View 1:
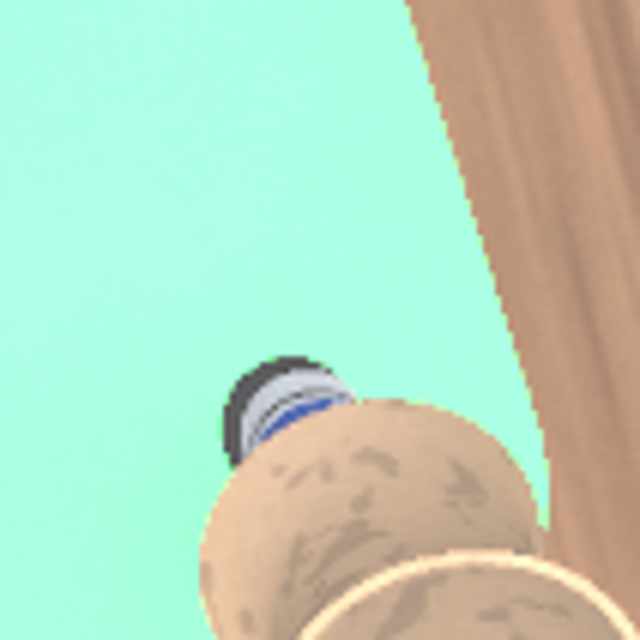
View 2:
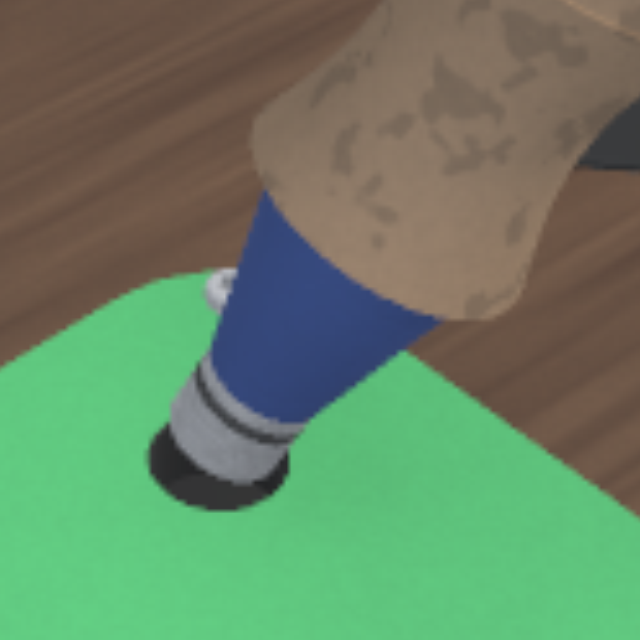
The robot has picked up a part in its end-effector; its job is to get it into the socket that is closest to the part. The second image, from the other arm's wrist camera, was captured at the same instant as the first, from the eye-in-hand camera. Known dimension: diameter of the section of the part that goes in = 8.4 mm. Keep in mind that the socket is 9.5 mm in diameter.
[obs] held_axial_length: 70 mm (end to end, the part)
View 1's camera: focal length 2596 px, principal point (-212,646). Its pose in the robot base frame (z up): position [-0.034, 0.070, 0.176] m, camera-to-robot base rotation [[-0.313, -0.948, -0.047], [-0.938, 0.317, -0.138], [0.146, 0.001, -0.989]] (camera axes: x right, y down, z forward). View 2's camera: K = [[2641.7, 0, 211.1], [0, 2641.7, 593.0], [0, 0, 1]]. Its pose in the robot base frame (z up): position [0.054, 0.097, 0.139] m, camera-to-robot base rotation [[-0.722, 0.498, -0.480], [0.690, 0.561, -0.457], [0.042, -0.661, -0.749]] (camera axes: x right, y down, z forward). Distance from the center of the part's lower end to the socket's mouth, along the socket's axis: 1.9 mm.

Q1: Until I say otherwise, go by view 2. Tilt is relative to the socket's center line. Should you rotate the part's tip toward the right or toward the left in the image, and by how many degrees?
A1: Toward the right, 25.9°

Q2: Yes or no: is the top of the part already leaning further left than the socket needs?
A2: no

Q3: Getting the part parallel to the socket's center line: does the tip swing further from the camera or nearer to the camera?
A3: further
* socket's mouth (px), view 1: (291,429)
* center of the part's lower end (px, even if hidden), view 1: (302,427)
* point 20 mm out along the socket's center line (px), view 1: (404,401)
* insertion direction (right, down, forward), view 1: [-0.15, 0.00, 0.99]
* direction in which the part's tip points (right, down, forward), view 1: [0.00, -0.42, 0.91]
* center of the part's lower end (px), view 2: (220,438)
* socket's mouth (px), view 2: (218,458)
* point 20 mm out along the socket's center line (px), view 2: (232,238)
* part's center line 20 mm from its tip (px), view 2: (369,232)
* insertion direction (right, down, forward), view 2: [-0.04, 0.66, 0.75]
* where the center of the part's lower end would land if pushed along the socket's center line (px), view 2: (218,458)
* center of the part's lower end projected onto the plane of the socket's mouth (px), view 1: (292,430)
